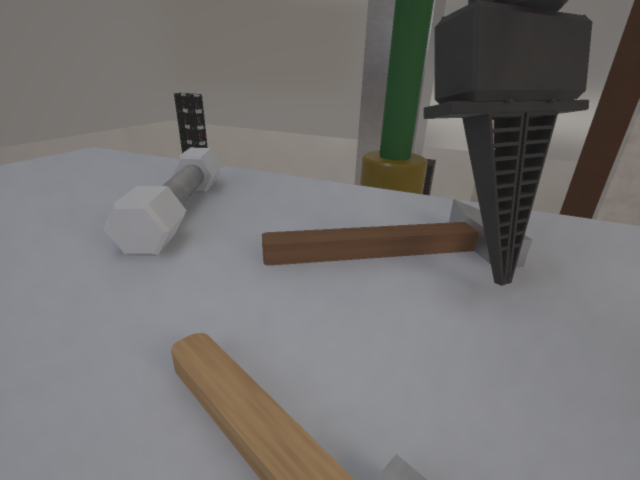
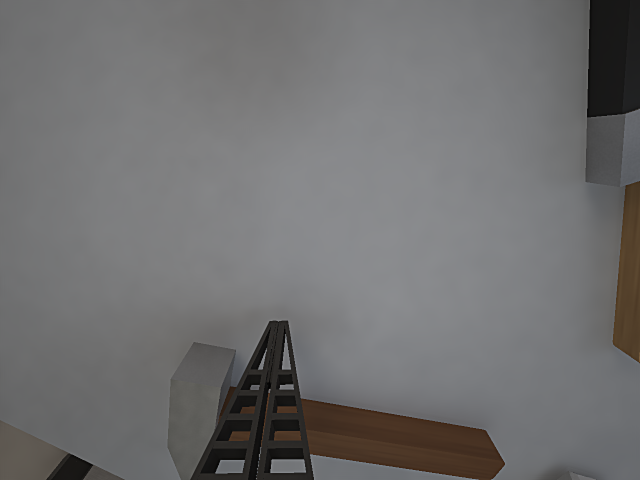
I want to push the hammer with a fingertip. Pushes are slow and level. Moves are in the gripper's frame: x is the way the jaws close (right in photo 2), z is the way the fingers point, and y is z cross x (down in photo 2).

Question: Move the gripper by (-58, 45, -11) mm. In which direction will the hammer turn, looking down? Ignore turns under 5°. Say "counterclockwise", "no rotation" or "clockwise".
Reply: counterclockwise

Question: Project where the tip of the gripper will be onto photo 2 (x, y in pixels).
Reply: (178, 394)

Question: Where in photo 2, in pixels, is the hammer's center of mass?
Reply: (220, 413)
